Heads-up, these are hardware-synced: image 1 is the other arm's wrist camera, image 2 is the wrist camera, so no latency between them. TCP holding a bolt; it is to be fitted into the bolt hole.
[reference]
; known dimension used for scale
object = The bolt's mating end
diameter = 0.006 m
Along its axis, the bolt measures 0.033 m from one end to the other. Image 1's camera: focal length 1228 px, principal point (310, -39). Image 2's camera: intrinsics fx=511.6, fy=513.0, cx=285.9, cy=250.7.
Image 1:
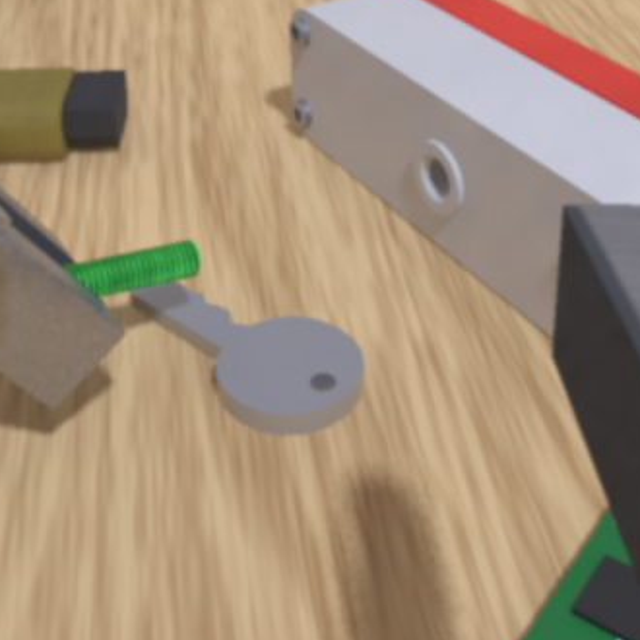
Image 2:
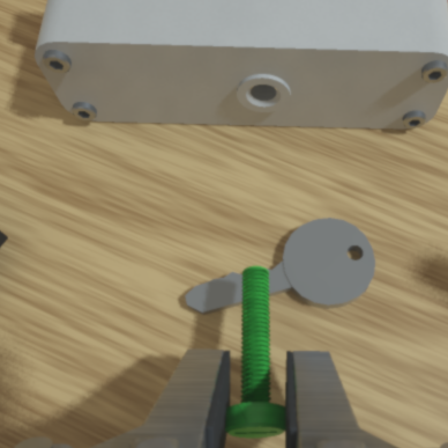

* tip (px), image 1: (193, 257)
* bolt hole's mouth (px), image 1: (435, 178)
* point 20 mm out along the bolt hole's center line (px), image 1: (338, 212)
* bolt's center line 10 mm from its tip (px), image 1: (135, 270)
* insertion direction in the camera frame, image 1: [0.86, -0.20, 0.47]
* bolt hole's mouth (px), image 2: (263, 95)
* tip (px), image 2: (255, 271)
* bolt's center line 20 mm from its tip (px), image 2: (255, 361)
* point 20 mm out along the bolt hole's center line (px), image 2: (261, 165)
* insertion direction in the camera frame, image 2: [0.01, -0.93, 0.36]
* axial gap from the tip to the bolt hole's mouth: 46.7 mm
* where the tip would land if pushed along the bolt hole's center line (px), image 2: (261, 94)
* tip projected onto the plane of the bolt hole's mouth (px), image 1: (433, 174)
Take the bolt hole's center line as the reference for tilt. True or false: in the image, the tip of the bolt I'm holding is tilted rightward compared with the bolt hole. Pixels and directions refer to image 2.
False
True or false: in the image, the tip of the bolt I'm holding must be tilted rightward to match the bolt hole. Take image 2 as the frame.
True
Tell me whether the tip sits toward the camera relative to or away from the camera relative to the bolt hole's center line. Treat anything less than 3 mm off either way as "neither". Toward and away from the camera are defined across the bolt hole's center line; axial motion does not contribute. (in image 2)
neither
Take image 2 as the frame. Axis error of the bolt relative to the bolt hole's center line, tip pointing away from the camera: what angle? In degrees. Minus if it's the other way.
+9
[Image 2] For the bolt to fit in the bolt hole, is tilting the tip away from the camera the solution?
No
